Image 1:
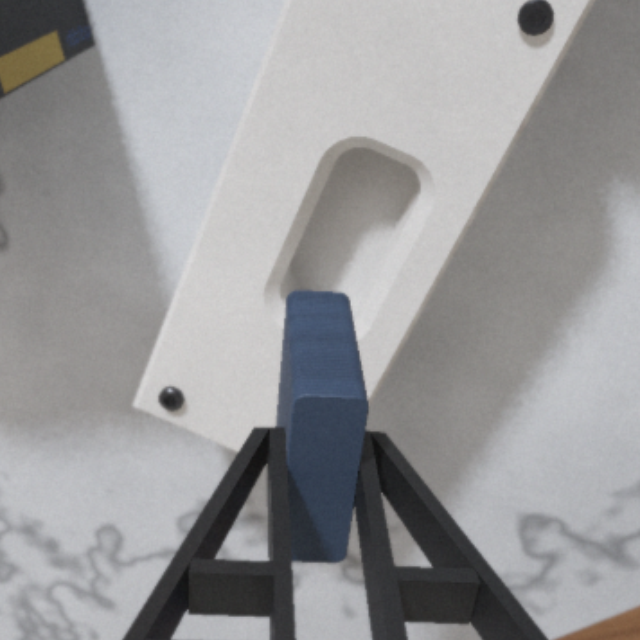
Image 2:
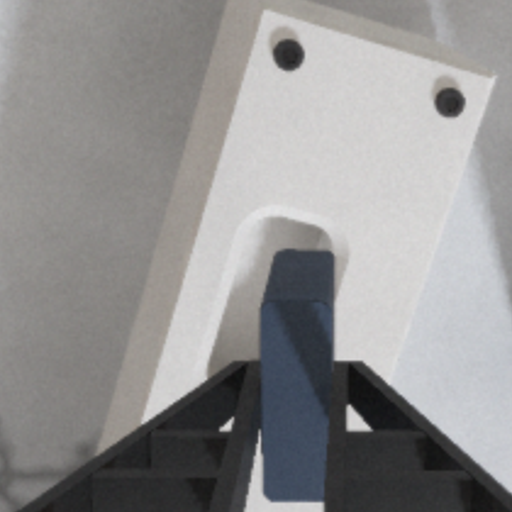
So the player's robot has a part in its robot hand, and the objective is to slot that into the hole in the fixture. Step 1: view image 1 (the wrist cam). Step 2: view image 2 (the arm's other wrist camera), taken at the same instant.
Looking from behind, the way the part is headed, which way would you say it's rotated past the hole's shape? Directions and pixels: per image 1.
Counterclockwise.
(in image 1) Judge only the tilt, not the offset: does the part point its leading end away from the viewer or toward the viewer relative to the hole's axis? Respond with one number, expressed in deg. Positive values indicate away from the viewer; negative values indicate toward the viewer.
-1.2
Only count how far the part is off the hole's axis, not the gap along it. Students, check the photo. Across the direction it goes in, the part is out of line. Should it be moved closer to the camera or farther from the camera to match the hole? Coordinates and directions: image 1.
Closer
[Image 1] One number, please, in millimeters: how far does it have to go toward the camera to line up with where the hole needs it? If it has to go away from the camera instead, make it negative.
+6.1 mm
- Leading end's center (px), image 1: (310, 371)
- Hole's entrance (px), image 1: (345, 248)
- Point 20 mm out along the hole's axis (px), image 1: (327, 312)
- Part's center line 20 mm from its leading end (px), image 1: (321, 482)
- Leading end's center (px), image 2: (304, 339)
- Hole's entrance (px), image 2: (271, 316)
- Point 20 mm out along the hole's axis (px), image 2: (292, 372)
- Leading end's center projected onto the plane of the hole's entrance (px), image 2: (277, 274)
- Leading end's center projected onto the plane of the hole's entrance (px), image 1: (334, 286)
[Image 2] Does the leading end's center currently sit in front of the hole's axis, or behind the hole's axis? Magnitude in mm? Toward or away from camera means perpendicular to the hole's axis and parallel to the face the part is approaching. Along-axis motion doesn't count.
In front, 5.4 mm
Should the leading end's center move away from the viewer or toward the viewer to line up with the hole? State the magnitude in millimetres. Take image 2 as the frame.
Away, 5.4 mm
